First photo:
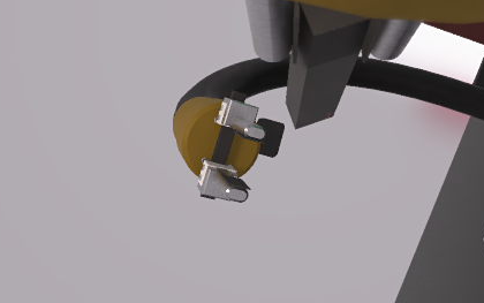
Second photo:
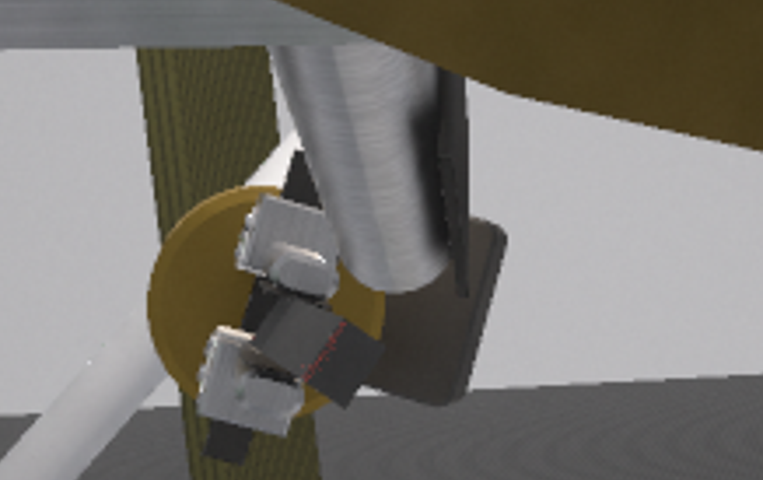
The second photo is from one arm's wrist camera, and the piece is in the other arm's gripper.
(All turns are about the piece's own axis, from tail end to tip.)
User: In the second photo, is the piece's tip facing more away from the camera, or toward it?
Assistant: toward

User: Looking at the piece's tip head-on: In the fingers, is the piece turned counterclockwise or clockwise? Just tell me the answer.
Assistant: clockwise

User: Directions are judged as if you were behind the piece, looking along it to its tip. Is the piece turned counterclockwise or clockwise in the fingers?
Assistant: counterclockwise

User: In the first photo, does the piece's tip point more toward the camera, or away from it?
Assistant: away

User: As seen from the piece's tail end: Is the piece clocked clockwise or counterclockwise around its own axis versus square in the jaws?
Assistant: counterclockwise
